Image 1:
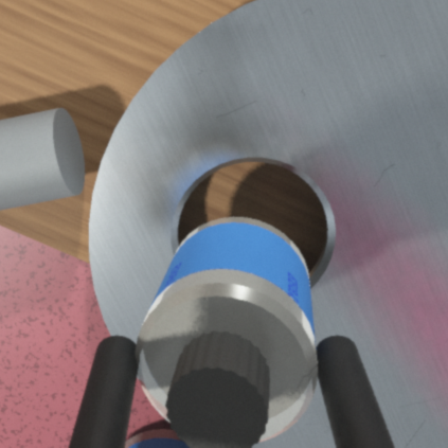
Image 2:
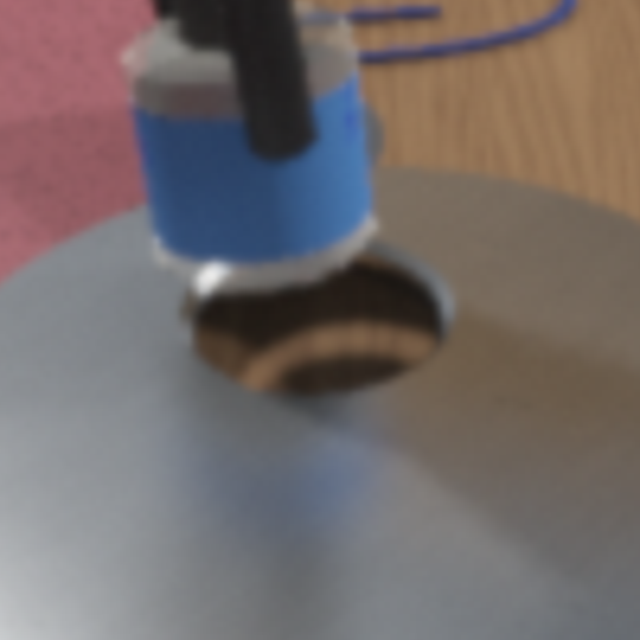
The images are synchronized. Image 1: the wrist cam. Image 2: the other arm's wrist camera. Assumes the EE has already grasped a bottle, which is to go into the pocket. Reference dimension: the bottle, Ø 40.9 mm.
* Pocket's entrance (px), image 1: x=253, y=237
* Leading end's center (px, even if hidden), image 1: x=239, y=279
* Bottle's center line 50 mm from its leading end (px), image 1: x=218, y=398
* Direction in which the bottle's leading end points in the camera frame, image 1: [0.14, -0.21, 0.97]
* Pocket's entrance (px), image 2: x=316, y=309
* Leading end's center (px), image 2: x=265, y=245
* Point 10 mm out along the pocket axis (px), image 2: x=314, y=265
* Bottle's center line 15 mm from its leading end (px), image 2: x=255, y=172
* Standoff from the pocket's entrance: 13.7 mm
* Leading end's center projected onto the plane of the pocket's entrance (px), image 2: x=270, y=304
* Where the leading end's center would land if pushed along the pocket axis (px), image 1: x=236, y=258
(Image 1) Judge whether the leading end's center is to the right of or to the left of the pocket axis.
Left
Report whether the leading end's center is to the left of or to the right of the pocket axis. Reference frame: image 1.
Left
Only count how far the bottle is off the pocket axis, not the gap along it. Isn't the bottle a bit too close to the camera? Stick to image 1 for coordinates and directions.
No
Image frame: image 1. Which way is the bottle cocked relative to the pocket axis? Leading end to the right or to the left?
Right
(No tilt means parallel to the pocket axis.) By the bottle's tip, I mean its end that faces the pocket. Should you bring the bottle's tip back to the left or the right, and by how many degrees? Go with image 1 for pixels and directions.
The left, 8.1°
